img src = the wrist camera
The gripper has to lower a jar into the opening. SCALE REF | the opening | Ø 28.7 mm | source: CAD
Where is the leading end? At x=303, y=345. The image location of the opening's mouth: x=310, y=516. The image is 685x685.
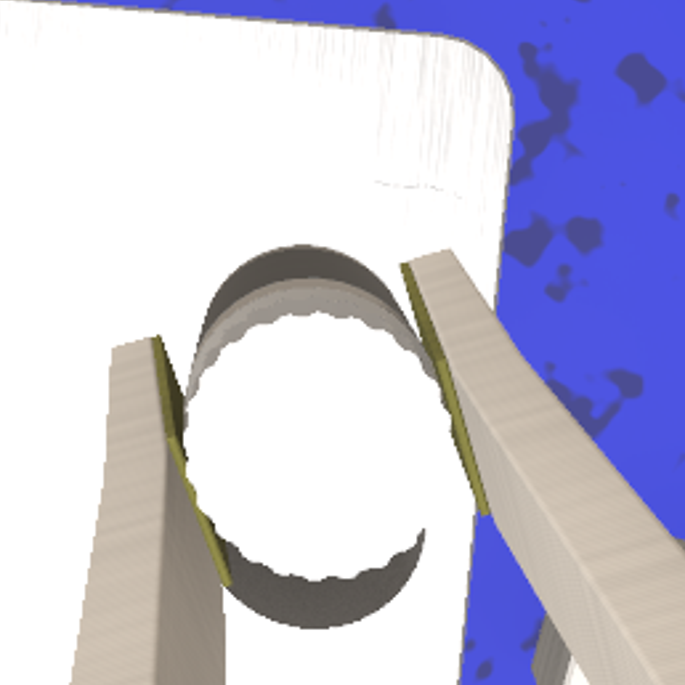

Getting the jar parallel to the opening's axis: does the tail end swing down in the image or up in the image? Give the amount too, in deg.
Down, 2°
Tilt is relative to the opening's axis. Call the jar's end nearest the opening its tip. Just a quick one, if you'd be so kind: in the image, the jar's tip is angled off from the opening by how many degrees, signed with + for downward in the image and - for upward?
+2°
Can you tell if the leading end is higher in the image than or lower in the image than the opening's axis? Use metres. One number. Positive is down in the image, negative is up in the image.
-0.022
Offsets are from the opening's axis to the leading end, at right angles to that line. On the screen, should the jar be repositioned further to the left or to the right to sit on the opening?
It should be repositioned further to the right.
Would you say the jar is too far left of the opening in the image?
Yes
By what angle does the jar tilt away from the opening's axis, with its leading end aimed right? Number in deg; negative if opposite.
-1
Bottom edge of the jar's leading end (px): x=303, y=431
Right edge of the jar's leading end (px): x=390, y=347
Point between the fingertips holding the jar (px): x=303, y=371
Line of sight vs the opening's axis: 16°
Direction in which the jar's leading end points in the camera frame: [0.13, 0.01, 0.99]
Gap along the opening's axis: 0.000 m
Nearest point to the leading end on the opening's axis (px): x=310, y=517
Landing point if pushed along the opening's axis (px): x=303, y=344
